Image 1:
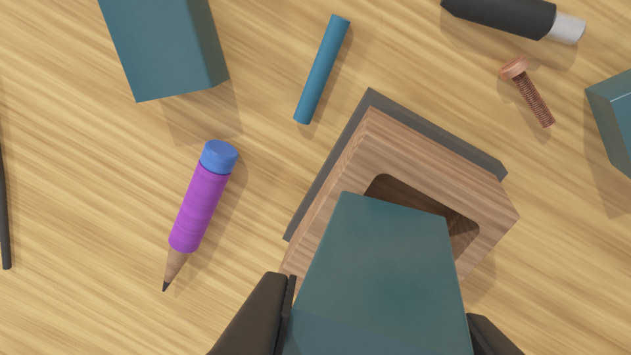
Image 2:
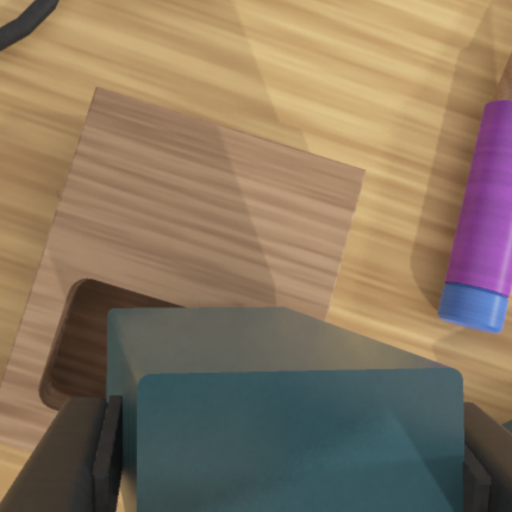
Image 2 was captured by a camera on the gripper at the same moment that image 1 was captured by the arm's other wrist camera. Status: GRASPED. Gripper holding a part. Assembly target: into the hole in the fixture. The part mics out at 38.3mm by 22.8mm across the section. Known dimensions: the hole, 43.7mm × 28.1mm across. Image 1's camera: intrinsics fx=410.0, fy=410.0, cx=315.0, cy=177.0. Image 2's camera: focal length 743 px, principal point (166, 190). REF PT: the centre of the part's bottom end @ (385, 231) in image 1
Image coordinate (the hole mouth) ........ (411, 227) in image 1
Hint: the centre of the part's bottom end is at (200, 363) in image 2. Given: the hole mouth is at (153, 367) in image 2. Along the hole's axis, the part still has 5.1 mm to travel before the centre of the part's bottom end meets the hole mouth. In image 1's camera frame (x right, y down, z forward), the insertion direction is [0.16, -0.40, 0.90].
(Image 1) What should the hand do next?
Swing the part's rear end 2° right and 5° farther from the camera, pivoting on its tip. Twist it 17° clockwise, as seen from its rear end. Shift the part 9.5 mm right. Then slide it straight in.
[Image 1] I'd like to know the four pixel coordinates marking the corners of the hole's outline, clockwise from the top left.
(380, 169), (484, 227), (439, 279), (341, 227)
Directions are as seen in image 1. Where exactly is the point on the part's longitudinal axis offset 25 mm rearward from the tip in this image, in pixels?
(381, 266)
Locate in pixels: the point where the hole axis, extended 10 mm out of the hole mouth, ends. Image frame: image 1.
(412, 241)
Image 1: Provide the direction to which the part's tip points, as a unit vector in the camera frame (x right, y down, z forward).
[0.21, -0.32, 0.92]
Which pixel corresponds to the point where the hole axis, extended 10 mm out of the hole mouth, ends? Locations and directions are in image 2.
(155, 373)
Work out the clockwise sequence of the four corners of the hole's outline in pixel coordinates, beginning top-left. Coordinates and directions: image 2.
(74, 273), (269, 332), (233, 463), (33, 403)
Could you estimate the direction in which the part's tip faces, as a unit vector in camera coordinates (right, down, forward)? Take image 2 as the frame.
[-0.13, 0.05, 0.99]
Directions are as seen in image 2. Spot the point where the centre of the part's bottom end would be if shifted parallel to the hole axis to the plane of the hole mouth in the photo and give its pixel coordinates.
(197, 360)
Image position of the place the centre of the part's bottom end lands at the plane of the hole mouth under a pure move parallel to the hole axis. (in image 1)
(385, 224)
